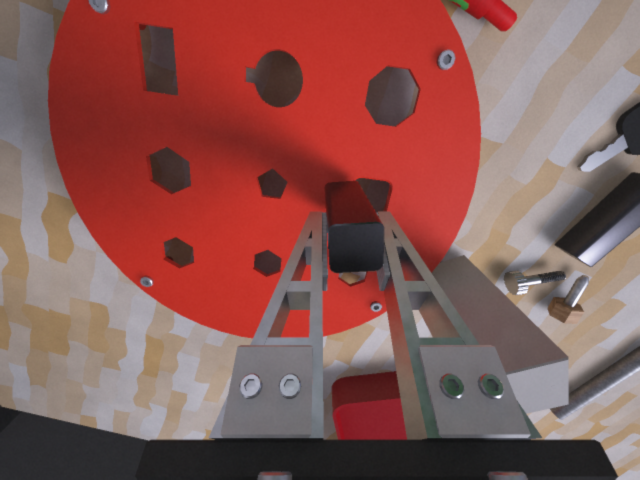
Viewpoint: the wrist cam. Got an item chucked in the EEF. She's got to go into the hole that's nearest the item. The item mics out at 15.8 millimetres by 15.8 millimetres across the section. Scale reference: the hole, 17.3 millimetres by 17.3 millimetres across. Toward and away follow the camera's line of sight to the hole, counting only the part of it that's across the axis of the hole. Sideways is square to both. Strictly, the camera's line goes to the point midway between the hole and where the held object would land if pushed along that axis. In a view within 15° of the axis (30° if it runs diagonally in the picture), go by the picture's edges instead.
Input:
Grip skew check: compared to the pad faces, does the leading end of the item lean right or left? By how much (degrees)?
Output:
0°

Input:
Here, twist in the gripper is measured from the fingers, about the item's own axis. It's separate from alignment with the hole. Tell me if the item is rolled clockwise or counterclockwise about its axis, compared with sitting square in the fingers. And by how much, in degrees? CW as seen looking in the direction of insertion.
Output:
Counterclockwise, 4°

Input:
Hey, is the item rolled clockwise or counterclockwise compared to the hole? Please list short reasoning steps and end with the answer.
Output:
Across its leading end, its midline runs from [325, 199] to [360, 197]
Matched to the hole, that would run from [325, 196] to [359, 200]
So it's rolled about 12° counterclockwise
So: Counterclockwise

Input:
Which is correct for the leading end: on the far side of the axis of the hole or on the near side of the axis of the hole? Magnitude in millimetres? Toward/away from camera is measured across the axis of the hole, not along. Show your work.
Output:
Leading end at [342, 198], hole at [369, 198]
Gap along the axis ≈ 3.8 mm
Pushed straight in, it lands at [342, 196]
Its miss has a component of 13.2 px to the near side
Scale that way ≈ 2.04 px/mm
Offset = 13.2 / 2.04 = 6.5 mm
So: Near side, 6.5 mm
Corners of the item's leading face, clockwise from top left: [324, 182], [360, 180], [360, 213], [326, 216]
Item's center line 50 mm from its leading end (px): [356, 249]
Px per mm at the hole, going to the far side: 2.0
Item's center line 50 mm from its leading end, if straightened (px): [356, 249]
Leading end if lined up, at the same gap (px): [371, 200]
